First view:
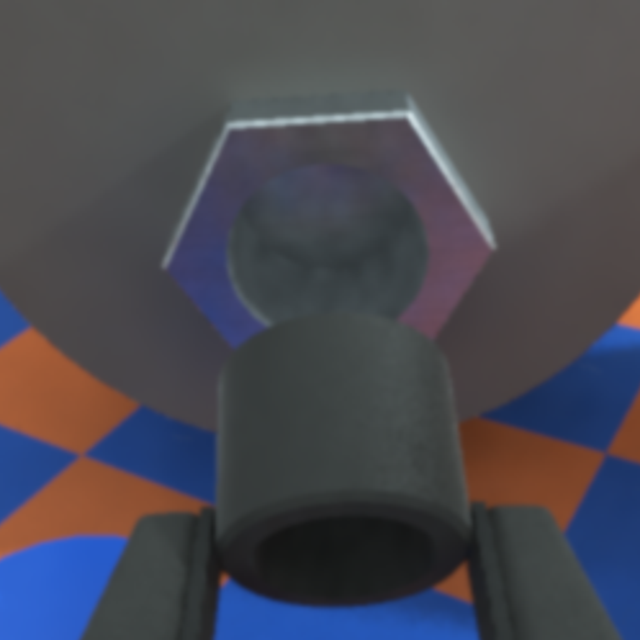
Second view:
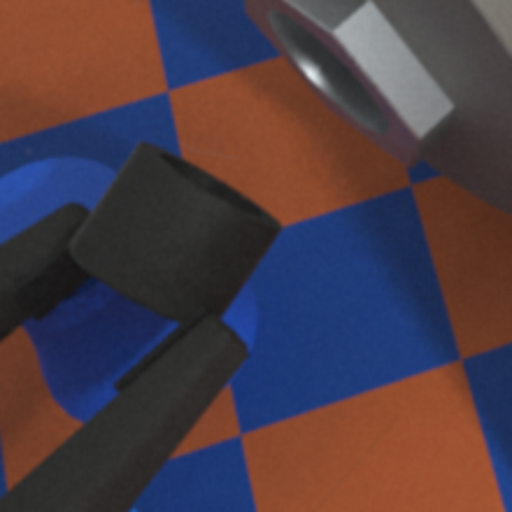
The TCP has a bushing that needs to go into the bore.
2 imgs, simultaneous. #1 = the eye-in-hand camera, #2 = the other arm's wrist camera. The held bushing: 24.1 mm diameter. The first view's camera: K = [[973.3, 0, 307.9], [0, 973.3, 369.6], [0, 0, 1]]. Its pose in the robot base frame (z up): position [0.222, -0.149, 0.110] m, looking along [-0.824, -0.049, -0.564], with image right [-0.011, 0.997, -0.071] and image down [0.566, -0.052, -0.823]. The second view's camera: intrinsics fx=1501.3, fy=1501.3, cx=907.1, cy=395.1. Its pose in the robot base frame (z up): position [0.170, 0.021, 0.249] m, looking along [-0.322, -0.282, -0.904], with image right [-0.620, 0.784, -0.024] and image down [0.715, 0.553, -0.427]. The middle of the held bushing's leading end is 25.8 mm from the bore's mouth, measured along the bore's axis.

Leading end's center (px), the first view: (334, 385)
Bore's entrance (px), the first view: (327, 259)
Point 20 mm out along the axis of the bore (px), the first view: (328, 345)
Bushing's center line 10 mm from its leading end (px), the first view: (339, 467)
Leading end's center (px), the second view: (213, 185)
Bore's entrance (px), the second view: (329, 74)
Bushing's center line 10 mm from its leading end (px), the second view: (177, 238)
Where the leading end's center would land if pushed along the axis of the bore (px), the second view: (334, 80)
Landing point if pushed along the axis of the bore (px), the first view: (331, 267)
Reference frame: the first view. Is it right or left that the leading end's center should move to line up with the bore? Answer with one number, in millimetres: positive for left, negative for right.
0.5
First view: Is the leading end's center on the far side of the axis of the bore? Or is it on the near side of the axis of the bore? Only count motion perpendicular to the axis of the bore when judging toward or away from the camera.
Far side
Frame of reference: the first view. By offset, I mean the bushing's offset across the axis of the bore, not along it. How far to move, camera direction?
1.2 mm toward the camera.
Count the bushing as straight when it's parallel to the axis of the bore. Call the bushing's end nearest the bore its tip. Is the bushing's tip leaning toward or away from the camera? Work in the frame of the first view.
It's leaning toward the camera.
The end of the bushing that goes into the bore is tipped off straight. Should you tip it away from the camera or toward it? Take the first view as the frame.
away
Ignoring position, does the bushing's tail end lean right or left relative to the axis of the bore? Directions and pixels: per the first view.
Right
